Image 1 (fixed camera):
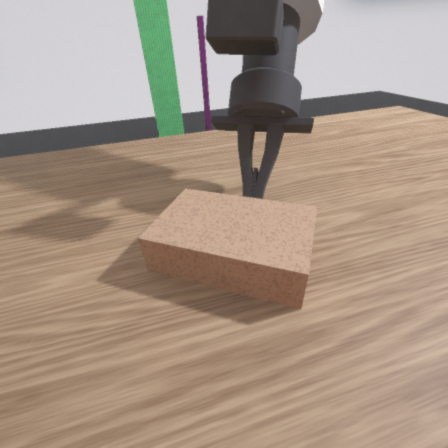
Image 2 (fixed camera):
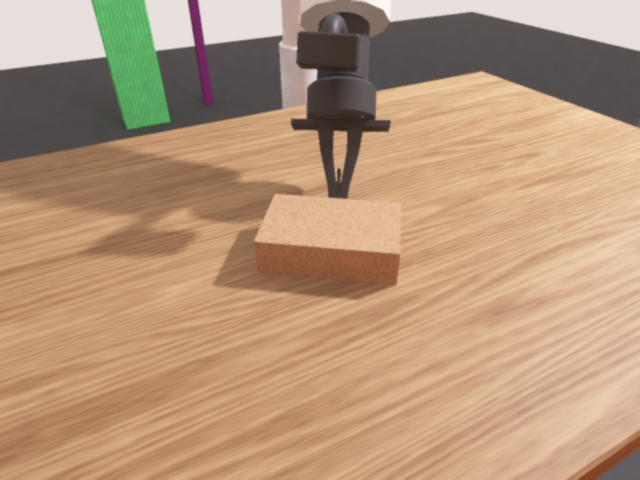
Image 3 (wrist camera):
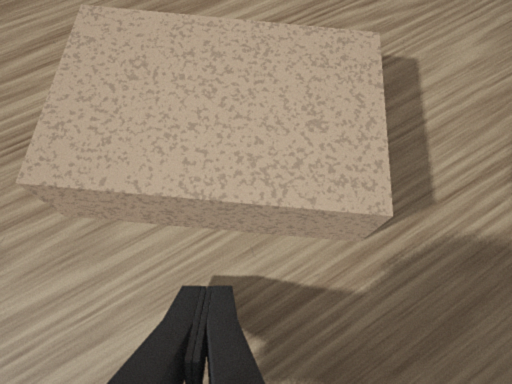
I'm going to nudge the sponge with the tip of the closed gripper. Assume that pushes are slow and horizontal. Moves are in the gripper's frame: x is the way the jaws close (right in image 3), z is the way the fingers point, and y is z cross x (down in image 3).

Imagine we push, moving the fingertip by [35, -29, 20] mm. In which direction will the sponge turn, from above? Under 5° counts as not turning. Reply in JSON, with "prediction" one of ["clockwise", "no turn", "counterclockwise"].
{"prediction": "counterclockwise"}
